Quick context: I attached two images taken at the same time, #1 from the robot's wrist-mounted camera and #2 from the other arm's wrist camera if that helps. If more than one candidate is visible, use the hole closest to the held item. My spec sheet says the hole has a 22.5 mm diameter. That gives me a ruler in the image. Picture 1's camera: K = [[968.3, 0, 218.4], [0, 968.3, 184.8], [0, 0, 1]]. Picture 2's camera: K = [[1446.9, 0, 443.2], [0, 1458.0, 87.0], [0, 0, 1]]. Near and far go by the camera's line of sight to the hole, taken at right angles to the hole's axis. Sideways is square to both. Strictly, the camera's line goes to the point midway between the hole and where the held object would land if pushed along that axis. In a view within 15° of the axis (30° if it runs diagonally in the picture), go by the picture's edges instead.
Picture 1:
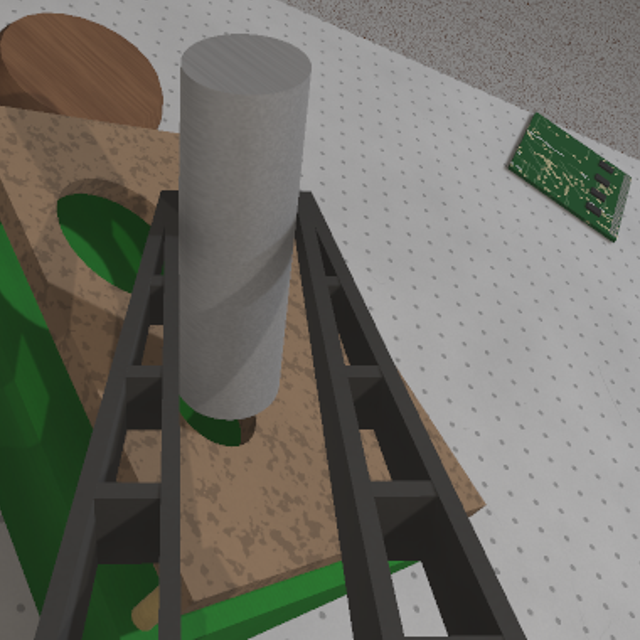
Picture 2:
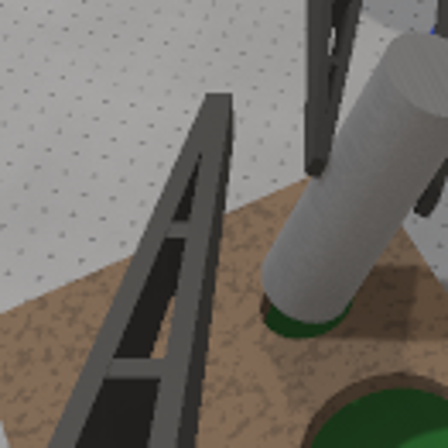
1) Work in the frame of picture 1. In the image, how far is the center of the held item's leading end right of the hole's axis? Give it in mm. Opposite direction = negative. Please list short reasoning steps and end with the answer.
Leading end at [227, 380], hole at [213, 401]
Gap along the axis ≈ 7.0 mm
Pushed straight in, it lands at [209, 398]
Its miss has a component of 4.8 px left
Scale that way ≈ 4.69 px/mm
Offset = 4.8 / 4.69 = 1.0 mm
Final answer: -1.0

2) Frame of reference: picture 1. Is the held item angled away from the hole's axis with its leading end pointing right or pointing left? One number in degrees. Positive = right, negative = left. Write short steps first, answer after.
Leading end at [227, 380]
50 mm back along its center line: [238, 187]
If it were straight, that would be at [378, 225]
The difference has a component of 124.0 px left
At about 5.41 px/mm, that's 124.0 / 5.41 = 22.9 mm
Its rear end leans asin(22.9 / 50) = 27° that way, so its leading end points right
Final answer: 27
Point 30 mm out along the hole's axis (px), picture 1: [297, 316]
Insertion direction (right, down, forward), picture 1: [-0.56, 0.67, 0.48]
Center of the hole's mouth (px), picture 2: [306, 301]
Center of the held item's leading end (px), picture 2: [305, 281]
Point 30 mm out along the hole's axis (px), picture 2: [279, 214]
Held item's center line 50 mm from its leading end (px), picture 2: [387, 151]
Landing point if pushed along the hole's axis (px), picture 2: [311, 301]

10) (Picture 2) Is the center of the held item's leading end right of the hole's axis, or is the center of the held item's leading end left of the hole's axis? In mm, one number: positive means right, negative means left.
1.1

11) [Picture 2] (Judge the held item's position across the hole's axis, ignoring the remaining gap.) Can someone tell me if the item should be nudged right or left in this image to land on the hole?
It should be nudged left.

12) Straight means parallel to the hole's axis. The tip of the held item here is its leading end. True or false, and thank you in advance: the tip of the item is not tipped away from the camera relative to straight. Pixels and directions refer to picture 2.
False

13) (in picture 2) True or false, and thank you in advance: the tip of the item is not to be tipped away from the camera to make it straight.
True
